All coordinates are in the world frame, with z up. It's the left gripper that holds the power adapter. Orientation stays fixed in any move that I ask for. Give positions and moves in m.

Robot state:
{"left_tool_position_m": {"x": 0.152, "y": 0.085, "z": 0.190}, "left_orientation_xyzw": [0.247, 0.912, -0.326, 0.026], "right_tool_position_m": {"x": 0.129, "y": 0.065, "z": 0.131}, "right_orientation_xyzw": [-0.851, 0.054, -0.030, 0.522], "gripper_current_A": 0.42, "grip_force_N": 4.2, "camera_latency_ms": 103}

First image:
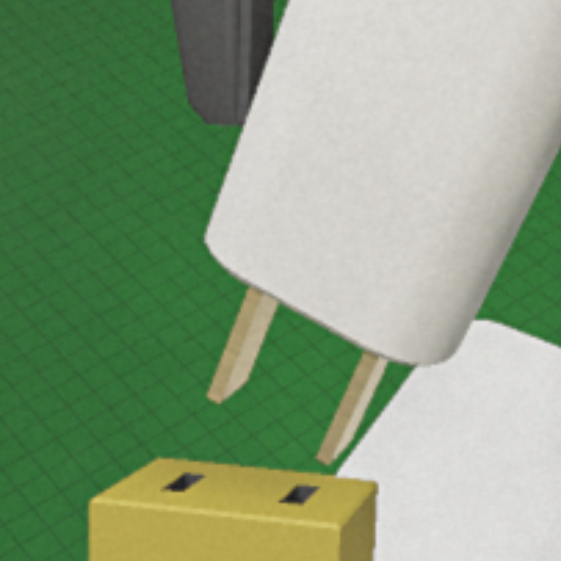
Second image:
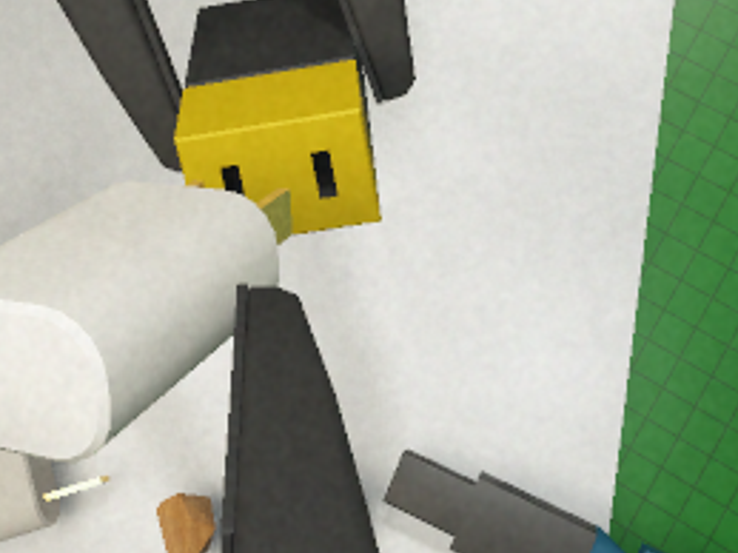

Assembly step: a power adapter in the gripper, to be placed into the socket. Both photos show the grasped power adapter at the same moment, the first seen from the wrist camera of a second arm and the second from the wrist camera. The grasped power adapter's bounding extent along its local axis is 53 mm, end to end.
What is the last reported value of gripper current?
0.42 A
